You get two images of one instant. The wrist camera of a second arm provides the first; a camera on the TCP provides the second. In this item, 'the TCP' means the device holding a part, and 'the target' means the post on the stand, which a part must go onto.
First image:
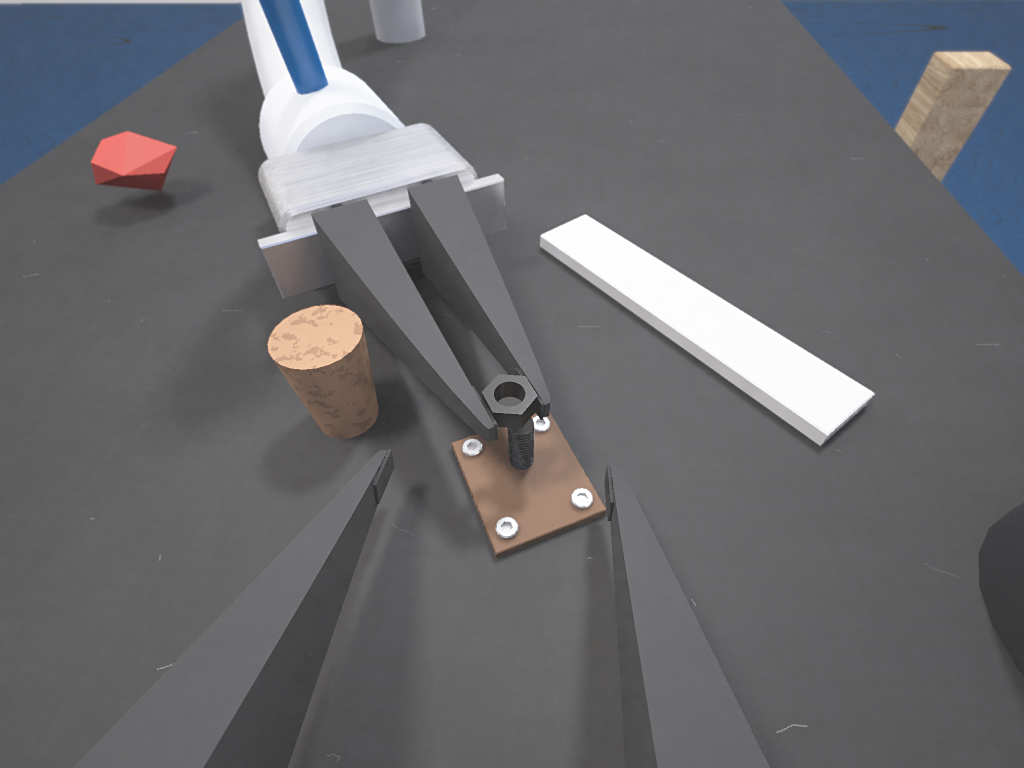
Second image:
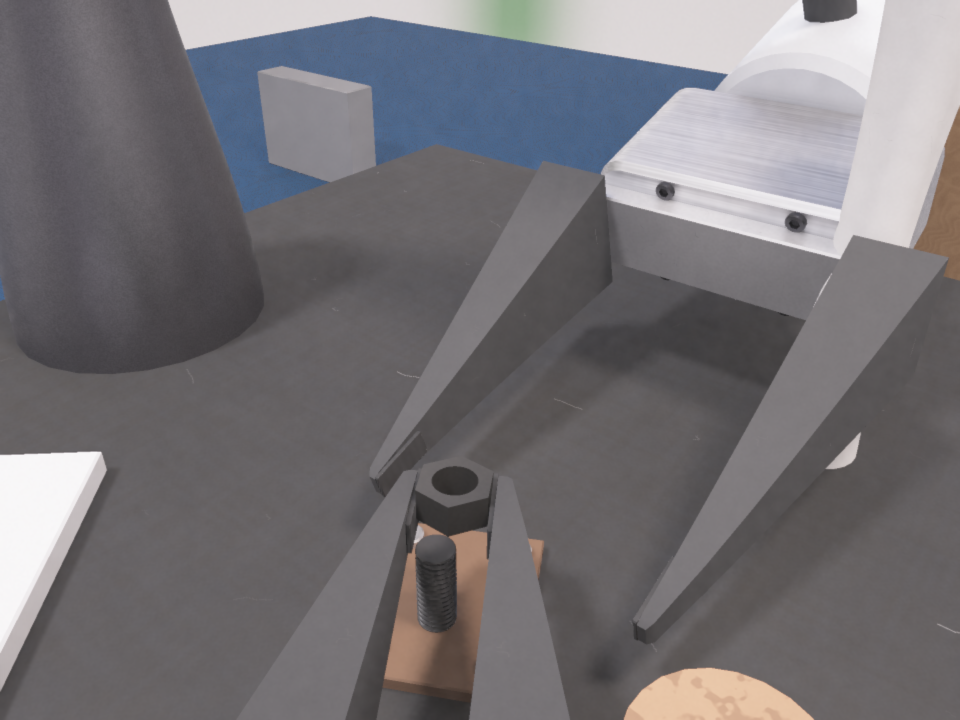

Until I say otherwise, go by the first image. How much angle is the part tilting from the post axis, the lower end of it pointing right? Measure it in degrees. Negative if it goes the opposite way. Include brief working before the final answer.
Lower end at [509, 409]
10 mm back along its center line: [509, 386]
If it were straight, that would be at [508, 384]
The difference has a component of 0.6 px right
At about 3.86 px/mm, that's 0.6 / 3.86 = 0.2 mm
Its top leans asin(0.2 / 10) = 1° that way, so its lower end points left
Answer: -1
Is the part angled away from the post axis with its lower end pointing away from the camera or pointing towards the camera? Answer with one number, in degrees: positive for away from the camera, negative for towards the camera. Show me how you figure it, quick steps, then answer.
If it were straight, the part would be seen about 39° from end-on
It's seen about 36° from end-on
Its top leans 39 - 36 = 3° towards the camera, so its lower end points away from the camera
Answer: 3
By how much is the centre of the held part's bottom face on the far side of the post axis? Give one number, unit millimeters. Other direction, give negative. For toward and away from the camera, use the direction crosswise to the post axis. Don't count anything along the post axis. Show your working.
The first image: lower end at [509, 409], post at [520, 423]
The second image: lower end at [454, 510], post at [435, 548]
Let g be the gap along the axis, d the offset away from the first image's camera, and s the offset to the right in the first image
s ≈ -3.0 mm
In the first image it looks 4.0 mm out along the axis: 0.6 g + 0.8 d + 0.01 s = 4.0
In the second image it looks 6.5 mm out along the axis: 0.7 g - 0.58 d + 0.41 s = 6.5
Solving: g = 9.4 mm, d = -2.0 mm
Answer: -2.0
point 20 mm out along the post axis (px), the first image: [520, 377]
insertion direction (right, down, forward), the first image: [0.02, 0.66, 0.75]
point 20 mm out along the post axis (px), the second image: [433, 465]
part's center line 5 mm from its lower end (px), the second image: [454, 488]
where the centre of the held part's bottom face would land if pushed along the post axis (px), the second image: [455, 547]
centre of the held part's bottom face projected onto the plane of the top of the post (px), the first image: [510, 429]
